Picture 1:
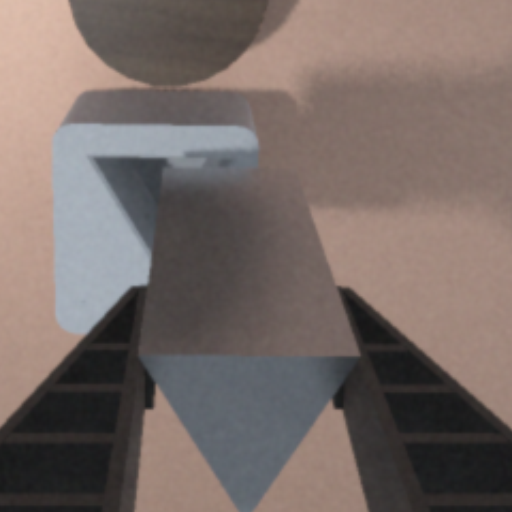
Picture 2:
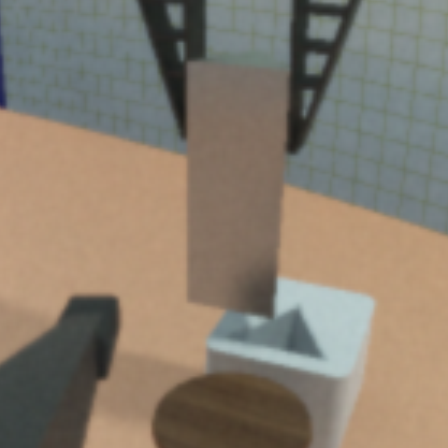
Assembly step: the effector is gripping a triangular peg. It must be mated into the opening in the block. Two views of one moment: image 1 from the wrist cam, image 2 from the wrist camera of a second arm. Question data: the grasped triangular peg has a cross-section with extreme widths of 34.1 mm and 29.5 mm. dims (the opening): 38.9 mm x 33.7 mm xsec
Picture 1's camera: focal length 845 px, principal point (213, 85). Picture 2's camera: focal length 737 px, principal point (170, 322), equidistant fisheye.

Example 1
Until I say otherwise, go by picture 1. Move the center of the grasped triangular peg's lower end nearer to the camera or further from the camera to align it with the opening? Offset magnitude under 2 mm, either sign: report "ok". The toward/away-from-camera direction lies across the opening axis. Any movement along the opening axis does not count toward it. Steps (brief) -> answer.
Picture 1: leading end at (228, 203), opening at (162, 197)
Picture 2: leading end at (238, 298), opening at (283, 332)
Let g be the gap along the axis, d the offset away from picture 1's camera, and s the offset to the right in picture 1
s ≈ 17.8 mm
In picture 1 it looks -0.5 mm out along the axis: 0.35 g + 0.93 d - 0.1 s = -0.5
In picture 2 it looks 11.6 mm out along the axis: 0.84 g + 0.53 d + 0.12 s = 11.6
Solving: g = 13.6 mm, d = -3.8 mm
Answer: further

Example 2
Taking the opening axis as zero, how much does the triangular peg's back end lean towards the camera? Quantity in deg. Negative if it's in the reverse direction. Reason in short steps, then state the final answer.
If it were straight, the triangular peg would be seen about 21° from end-on
It's seen about 21° from end-on
Its back end leans 21 - 21 = 0°
Answer: 0

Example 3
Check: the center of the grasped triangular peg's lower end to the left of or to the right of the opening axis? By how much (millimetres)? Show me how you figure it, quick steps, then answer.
Leading end at (228, 203), opening at (162, 197)
Gap along the axis ≈ 13.4 mm
Pushed straight in, it lands at (227, 186)
Its miss has a component of 64.5 px to the right
Scale that way ≈ 3.62 px/mm
Offset = 64.5 / 3.62 = 17.8 mm
Answer: 17.8 mm right
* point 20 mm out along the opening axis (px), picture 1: (159, 225)
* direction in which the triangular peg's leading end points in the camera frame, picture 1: [-0.01, -0.22, 0.98]
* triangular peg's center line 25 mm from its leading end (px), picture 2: (240, 239)
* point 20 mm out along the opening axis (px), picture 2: (287, 287)
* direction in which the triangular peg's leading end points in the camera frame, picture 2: [0.01, 0.84, 0.54]
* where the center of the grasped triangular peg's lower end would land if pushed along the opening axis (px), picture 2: (237, 327)
